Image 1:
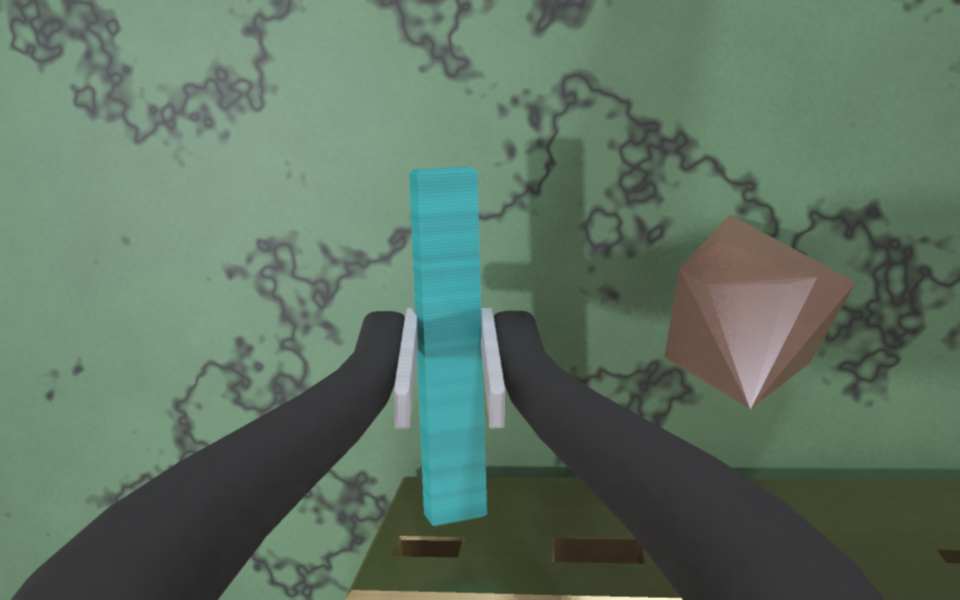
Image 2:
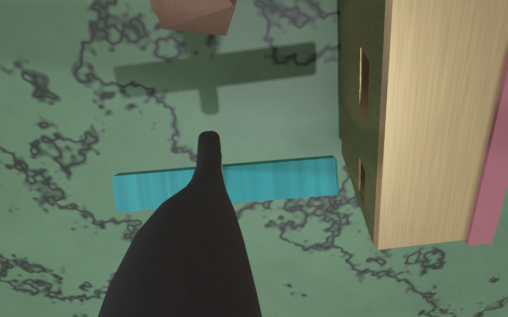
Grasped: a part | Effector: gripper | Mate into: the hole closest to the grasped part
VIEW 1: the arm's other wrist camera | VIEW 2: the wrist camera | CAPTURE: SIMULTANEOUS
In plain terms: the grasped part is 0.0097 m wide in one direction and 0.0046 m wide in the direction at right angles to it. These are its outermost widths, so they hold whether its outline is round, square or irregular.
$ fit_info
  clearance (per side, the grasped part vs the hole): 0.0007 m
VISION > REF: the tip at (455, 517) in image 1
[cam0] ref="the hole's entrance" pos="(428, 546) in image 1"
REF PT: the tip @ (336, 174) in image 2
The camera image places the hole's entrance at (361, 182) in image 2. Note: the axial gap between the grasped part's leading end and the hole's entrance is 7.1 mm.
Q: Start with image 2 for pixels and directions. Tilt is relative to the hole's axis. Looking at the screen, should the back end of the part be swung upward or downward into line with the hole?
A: downward
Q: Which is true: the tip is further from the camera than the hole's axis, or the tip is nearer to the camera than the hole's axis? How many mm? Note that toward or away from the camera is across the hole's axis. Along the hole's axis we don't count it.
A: Nearer, 5 mm
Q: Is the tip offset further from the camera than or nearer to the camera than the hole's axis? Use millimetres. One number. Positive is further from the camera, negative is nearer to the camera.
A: -5
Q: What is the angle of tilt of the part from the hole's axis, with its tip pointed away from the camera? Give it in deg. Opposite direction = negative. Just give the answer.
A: -1
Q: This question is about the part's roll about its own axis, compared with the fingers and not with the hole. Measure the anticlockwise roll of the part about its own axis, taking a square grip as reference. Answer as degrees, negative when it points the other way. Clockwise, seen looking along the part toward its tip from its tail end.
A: 19
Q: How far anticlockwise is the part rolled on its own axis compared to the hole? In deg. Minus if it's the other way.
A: 28
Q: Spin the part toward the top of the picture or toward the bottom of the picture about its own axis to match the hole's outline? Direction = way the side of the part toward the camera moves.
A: Down
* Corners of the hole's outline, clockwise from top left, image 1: (401, 537), (462, 538), (457, 556), (393, 554)
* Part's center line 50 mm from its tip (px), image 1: (444, 224)
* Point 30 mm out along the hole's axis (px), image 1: (416, 385)
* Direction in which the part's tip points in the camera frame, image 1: [0.03, 0.98, 0.21]
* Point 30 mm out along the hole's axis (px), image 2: (252, 195)
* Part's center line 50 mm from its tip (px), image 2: (148, 189)
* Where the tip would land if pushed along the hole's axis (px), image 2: (364, 171)
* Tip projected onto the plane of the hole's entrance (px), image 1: (458, 554)
